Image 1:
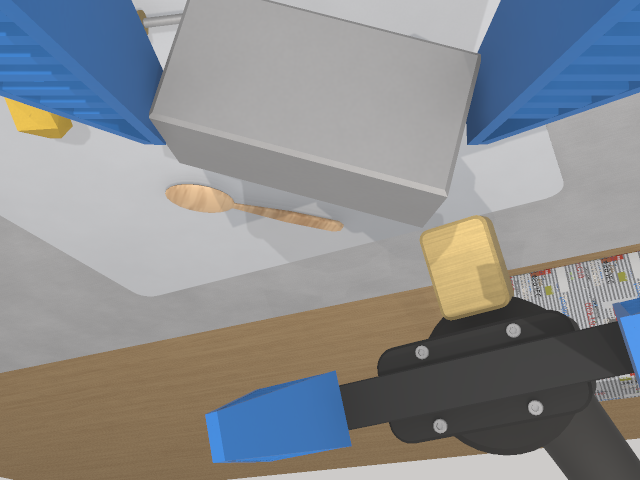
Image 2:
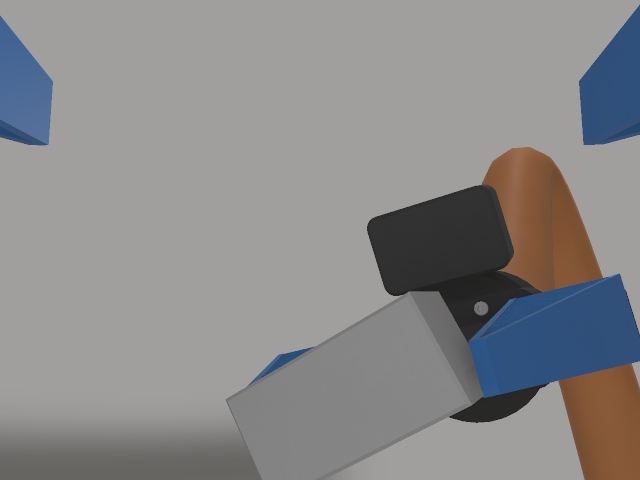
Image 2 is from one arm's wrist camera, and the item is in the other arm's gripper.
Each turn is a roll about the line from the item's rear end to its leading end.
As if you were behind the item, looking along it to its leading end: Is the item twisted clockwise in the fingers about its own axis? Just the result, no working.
yes

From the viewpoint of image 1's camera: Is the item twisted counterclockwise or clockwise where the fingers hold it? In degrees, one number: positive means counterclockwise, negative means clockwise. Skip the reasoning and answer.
-15

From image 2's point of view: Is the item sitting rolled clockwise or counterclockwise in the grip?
counterclockwise

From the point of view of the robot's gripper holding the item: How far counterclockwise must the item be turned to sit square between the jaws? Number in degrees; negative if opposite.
15
